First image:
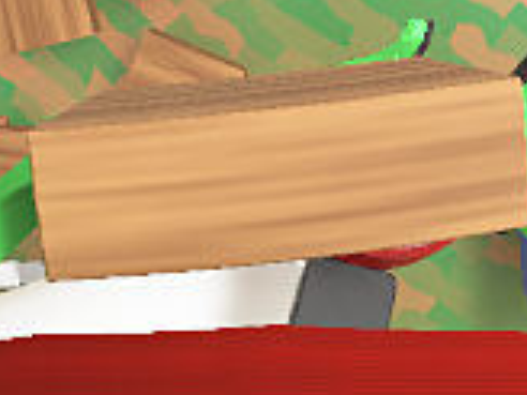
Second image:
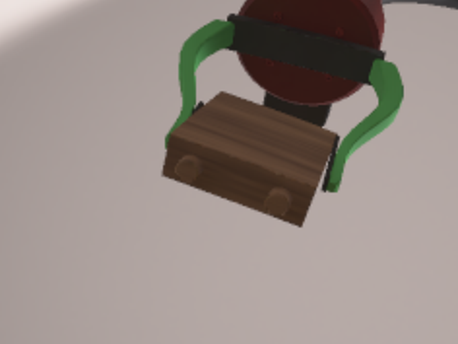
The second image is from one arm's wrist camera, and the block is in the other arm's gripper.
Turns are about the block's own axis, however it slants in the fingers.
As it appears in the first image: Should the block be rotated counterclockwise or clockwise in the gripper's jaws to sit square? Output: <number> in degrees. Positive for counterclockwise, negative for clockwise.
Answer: -5.6

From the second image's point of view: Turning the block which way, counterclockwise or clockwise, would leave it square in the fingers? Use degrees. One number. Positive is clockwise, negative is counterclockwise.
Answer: -5.6
